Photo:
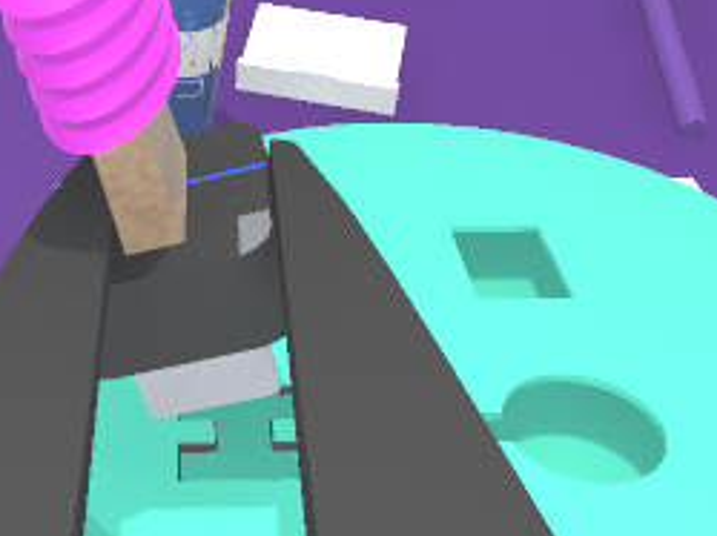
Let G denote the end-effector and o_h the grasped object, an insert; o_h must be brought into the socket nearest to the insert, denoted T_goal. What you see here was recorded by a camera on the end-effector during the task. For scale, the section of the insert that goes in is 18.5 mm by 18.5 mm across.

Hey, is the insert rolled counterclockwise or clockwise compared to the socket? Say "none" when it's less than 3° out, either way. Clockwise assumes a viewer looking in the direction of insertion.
none

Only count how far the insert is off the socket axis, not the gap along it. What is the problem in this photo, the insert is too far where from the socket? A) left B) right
A

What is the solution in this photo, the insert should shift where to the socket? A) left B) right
B

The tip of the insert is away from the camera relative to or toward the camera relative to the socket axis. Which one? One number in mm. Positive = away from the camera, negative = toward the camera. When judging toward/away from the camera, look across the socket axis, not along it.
-1.4

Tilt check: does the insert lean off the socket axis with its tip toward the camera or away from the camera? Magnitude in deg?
1° away

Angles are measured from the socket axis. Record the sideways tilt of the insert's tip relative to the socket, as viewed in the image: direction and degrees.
Right, 16°

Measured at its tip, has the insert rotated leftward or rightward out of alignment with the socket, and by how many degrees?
Rightward, 16°

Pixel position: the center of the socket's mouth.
(243, 430)

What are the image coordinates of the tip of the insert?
(215, 365)

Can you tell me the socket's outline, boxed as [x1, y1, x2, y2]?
[179, 387, 312, 478]

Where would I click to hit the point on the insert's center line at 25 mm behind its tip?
(167, 229)

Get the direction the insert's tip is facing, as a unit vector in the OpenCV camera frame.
[0.28, 0.81, 0.52]

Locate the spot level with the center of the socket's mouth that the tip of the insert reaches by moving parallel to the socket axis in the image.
(214, 436)

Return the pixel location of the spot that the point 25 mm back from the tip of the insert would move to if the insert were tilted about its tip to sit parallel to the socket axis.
(217, 223)

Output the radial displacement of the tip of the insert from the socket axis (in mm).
4.7
